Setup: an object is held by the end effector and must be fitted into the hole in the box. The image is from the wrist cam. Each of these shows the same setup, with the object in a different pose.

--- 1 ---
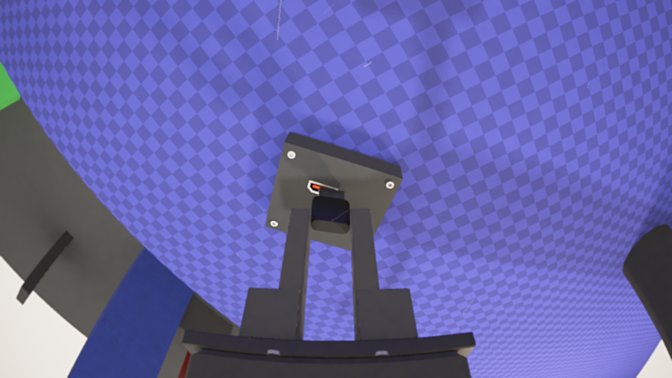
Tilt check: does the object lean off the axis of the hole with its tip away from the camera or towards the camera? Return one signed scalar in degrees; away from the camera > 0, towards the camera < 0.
-2.4

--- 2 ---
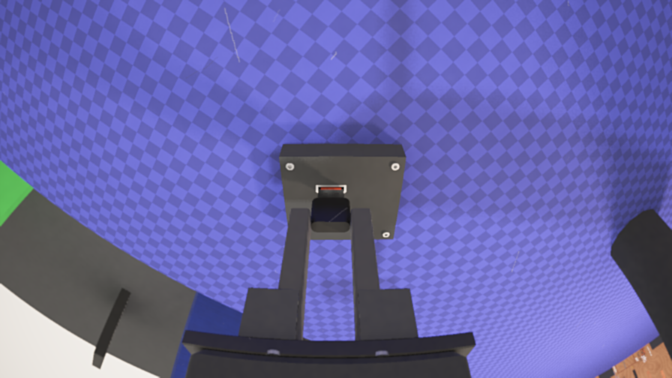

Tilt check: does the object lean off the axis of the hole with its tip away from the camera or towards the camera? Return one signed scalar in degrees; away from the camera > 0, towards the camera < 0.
0.0

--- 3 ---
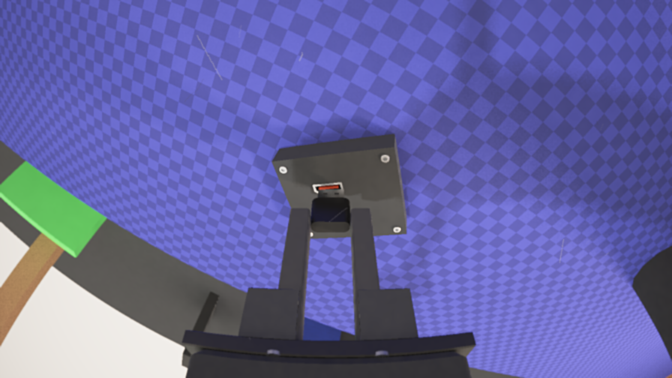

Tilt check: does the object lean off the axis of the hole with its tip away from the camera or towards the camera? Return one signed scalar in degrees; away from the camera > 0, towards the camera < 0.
+4.4
